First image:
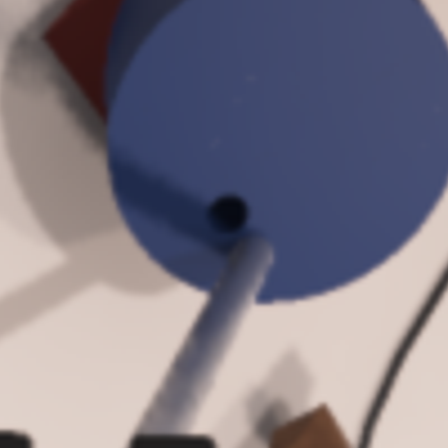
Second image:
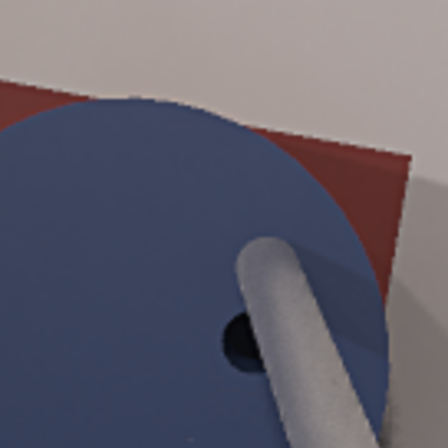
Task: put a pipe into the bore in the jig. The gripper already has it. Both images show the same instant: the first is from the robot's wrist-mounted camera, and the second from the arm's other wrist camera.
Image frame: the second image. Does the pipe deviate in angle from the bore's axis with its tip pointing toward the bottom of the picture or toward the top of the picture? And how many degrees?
Up, 17°
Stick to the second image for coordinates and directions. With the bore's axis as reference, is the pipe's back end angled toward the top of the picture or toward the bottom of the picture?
Down
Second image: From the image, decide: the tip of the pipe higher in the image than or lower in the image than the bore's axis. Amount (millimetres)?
Higher, 8.7 mm
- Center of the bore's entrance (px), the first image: [227, 214]
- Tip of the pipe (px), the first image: [253, 254]
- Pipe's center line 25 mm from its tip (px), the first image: [224, 311]
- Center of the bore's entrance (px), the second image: [253, 342]
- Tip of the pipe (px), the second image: [266, 266]
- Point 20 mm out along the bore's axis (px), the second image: [249, 358]
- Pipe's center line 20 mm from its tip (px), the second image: [290, 329]
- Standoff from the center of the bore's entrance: 1.3 mm
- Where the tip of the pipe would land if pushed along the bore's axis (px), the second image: [267, 266]
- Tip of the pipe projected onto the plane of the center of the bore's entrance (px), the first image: [253, 251]
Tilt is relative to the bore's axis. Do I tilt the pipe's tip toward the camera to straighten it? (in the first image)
Yes.
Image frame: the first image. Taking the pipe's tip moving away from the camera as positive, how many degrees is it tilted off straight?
11°
